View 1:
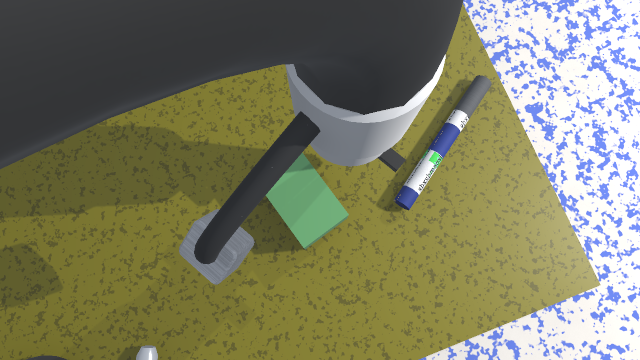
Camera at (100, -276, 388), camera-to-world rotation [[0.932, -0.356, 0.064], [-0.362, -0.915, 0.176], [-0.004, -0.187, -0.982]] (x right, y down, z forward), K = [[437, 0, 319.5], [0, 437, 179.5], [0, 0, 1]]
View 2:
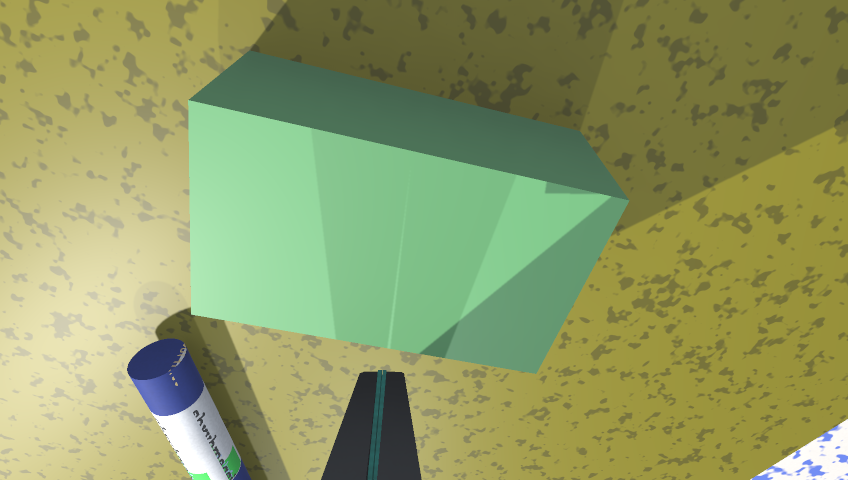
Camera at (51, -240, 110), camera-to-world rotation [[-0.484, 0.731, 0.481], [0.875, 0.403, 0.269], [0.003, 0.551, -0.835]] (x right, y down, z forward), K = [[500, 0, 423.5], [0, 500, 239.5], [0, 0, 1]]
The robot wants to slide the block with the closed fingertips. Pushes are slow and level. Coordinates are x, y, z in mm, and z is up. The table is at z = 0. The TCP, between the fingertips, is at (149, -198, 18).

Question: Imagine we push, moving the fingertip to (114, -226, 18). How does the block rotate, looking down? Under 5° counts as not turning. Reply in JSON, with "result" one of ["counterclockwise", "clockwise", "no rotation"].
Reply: {"result": "clockwise"}

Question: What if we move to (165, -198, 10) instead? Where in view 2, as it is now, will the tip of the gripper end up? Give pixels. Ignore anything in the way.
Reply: (361, 392)

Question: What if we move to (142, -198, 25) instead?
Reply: (393, 387)
